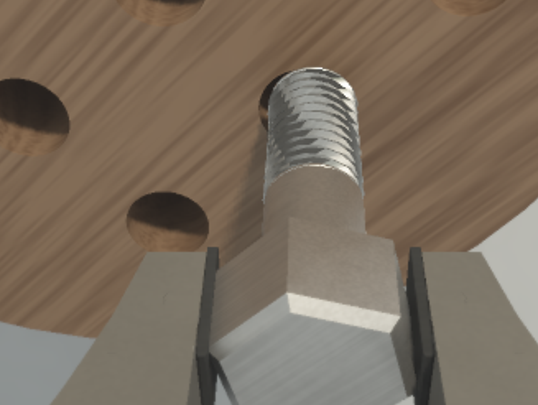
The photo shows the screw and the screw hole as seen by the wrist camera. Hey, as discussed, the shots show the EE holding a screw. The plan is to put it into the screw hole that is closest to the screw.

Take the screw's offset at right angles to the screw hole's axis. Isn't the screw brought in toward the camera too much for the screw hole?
Yes

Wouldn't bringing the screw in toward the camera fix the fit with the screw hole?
No

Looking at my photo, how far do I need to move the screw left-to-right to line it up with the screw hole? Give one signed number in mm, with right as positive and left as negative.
-1.1 mm

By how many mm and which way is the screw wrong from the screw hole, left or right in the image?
1.1 mm right

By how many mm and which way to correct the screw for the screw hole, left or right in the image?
1.1 mm left

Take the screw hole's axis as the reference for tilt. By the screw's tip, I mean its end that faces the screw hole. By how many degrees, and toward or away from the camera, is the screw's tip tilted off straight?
1.6 degrees, toward the camera.

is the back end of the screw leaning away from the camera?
yes
